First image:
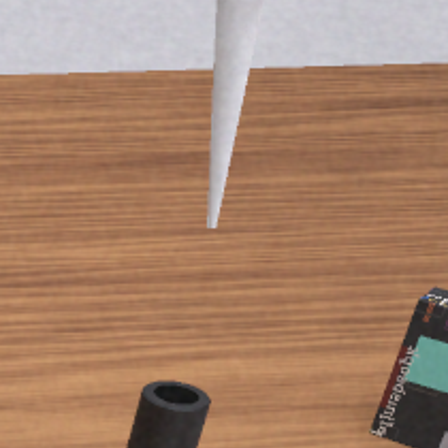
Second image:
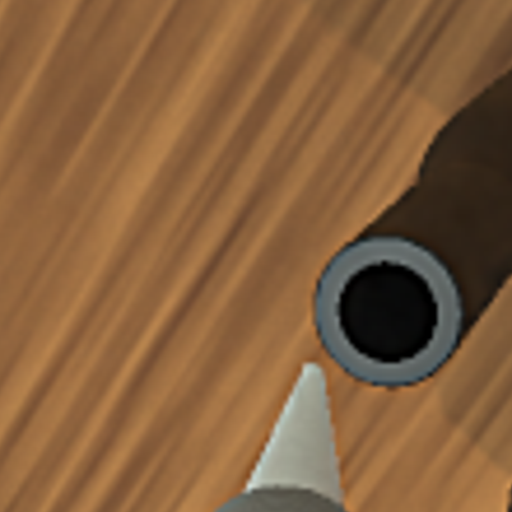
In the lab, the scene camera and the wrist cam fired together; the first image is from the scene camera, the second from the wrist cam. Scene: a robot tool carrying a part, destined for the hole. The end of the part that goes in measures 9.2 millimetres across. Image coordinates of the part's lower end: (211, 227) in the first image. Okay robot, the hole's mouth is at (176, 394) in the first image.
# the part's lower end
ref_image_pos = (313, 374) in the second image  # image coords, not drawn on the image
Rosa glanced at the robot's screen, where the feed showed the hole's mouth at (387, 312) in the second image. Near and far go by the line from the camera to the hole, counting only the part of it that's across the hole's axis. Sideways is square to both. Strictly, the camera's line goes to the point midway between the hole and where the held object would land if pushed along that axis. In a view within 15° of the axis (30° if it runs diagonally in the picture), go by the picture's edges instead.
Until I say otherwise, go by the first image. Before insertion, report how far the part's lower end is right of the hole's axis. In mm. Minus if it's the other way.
-3
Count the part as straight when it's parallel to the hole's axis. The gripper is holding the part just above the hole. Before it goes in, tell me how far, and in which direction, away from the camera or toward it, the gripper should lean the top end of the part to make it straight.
6 degrees, toward the camera
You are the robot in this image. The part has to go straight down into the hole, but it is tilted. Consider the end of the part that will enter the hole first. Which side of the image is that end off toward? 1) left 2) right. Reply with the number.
2
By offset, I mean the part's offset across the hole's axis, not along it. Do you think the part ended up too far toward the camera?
Yes
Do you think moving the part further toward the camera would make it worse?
Yes
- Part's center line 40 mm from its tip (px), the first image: (236, 31)
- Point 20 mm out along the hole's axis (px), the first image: (199, 314)
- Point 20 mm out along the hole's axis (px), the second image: (347, 357)
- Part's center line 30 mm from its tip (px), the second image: (295, 488)
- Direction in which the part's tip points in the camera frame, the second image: [0.00, -0.44, 0.90]
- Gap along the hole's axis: 41 mm
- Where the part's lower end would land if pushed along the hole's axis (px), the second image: (401, 280)
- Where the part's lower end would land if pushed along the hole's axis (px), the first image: (163, 396)
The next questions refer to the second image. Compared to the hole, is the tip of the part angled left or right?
Left.
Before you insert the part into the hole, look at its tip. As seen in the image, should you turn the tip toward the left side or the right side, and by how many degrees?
The right side, 10 degrees
